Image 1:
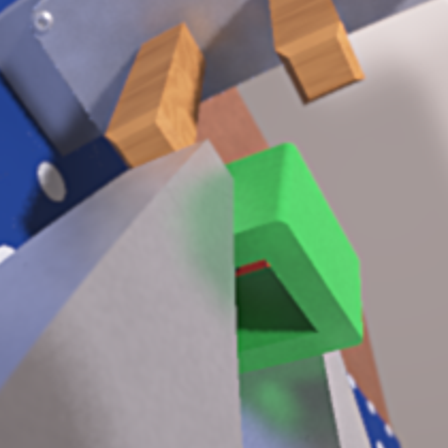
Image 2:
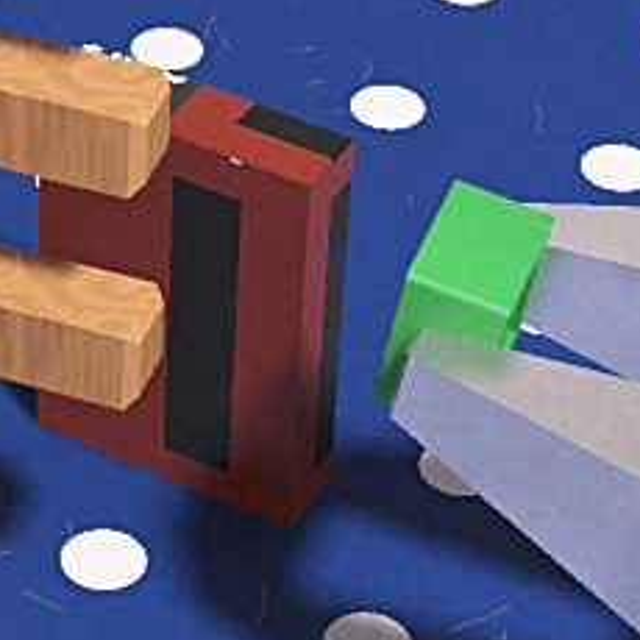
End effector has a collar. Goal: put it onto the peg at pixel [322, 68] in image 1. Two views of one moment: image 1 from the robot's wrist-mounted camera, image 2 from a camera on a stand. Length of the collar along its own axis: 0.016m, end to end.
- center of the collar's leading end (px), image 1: (252, 231)
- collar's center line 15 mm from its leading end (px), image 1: (241, 306)
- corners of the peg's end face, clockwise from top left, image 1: (288, 57), (336, 35), (355, 78), (309, 99)
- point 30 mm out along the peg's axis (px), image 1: (344, 141)
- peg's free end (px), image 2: (157, 136)
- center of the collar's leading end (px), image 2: (413, 287)
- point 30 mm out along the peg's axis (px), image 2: (346, 181)
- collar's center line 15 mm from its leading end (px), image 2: (507, 323)
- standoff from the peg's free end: 41.3 mm
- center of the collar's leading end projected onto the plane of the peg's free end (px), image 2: (157, 223)
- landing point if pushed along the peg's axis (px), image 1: (248, 107)
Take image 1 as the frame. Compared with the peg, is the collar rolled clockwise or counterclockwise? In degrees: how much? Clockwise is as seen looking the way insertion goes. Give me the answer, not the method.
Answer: 0°
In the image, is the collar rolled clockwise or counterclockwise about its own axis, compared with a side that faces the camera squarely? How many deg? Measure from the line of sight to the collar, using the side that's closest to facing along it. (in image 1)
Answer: counterclockwise, 35°
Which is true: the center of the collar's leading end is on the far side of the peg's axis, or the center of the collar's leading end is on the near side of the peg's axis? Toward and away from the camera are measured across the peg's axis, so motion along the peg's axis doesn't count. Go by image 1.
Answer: far side
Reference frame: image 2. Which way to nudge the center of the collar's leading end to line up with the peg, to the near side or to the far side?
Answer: near side
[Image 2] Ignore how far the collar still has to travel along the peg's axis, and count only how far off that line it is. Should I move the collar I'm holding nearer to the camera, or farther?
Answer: I should move it nearer.
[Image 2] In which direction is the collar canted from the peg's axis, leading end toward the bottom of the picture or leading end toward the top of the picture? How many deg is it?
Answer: up, 7°
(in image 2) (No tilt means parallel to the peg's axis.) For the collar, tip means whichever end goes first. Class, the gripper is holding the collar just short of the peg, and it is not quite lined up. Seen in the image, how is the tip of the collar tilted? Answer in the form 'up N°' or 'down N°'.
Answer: up 7°
